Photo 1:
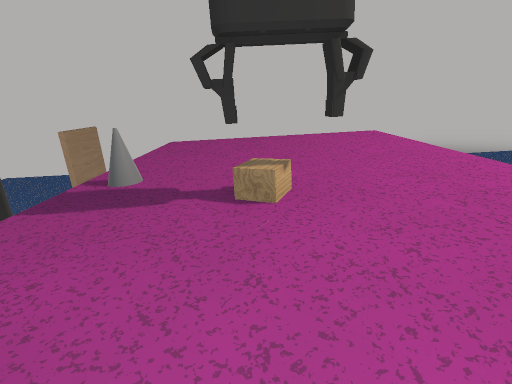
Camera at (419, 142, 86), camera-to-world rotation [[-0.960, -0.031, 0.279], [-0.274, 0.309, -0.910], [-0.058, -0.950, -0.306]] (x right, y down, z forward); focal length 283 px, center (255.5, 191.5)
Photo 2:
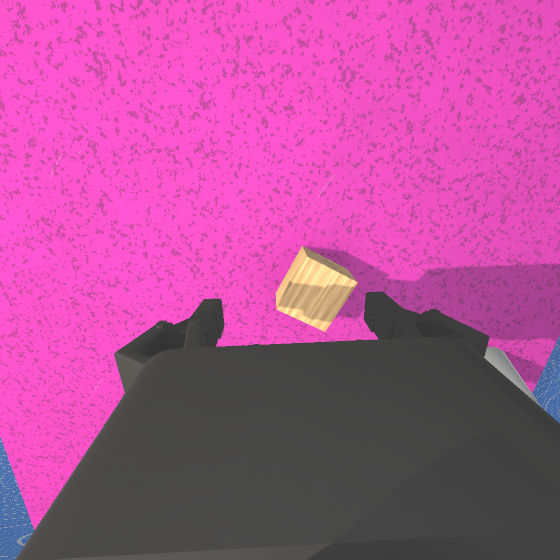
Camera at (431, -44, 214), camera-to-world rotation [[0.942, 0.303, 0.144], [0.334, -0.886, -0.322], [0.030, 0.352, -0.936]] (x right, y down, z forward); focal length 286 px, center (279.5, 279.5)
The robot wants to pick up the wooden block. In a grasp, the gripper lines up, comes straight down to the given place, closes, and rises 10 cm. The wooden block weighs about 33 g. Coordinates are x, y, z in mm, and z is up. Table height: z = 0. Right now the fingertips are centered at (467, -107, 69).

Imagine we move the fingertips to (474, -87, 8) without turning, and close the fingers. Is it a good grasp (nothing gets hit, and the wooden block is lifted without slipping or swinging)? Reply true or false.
false
